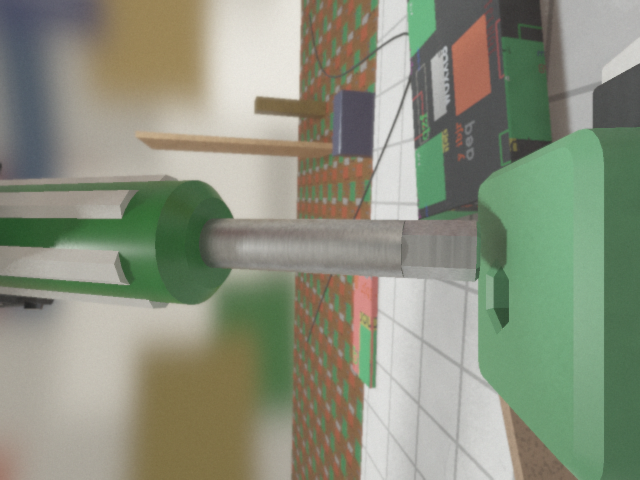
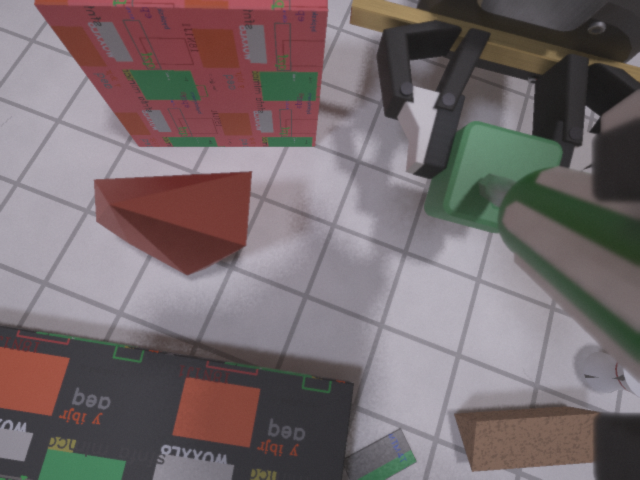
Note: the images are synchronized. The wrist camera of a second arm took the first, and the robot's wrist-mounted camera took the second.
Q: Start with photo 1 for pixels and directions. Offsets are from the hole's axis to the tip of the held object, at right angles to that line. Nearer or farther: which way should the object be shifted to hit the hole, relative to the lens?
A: Farther
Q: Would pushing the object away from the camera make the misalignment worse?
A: No
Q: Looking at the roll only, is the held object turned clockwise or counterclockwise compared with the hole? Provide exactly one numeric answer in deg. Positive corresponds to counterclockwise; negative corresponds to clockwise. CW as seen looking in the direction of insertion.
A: -2
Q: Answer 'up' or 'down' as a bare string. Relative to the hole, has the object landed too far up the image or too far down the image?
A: up
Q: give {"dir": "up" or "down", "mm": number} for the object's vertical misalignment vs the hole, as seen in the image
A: {"dir": "up", "mm": 6.1}
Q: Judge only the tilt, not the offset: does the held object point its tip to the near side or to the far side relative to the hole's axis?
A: Near side
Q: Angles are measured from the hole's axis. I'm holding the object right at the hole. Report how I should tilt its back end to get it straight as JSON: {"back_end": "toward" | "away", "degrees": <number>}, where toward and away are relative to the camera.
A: {"back_end": "toward", "degrees": 14}
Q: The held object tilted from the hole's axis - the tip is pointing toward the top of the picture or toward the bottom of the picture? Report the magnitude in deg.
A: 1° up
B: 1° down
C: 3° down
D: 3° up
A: C
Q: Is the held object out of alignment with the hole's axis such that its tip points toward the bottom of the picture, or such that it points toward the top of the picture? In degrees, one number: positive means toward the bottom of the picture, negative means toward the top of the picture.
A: 3
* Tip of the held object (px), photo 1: (479, 251)
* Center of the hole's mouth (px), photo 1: (496, 296)
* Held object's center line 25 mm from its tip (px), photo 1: (307, 245)
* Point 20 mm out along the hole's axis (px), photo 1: (352, 294)
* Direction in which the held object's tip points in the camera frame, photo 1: [0.94, 0.02, -0.33]
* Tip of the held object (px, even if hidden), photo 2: (490, 185)
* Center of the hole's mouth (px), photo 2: (504, 196)
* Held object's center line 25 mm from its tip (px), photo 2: (517, 199)
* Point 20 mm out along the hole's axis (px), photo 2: (534, 192)
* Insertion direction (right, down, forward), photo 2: [0.03, -0.05, 1.00]
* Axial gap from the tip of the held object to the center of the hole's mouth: 2.8 mm
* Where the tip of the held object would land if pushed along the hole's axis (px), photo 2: (487, 186)
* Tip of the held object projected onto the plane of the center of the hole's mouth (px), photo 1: (501, 251)
